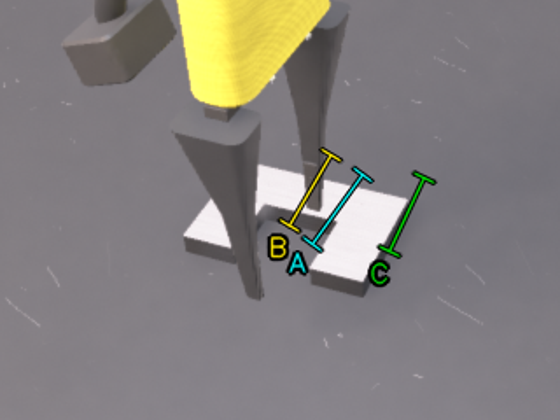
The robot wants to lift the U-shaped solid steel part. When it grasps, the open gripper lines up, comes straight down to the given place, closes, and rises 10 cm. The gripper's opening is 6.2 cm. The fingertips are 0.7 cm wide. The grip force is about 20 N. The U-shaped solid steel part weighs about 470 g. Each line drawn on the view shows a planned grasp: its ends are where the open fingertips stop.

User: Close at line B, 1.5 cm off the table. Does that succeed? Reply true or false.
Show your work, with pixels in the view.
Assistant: Open fingertips: [289, 225] and [331, 155]
Way in: clear.
Between the pads: nothing. They close 0.3 cm short of it.
Answer: false
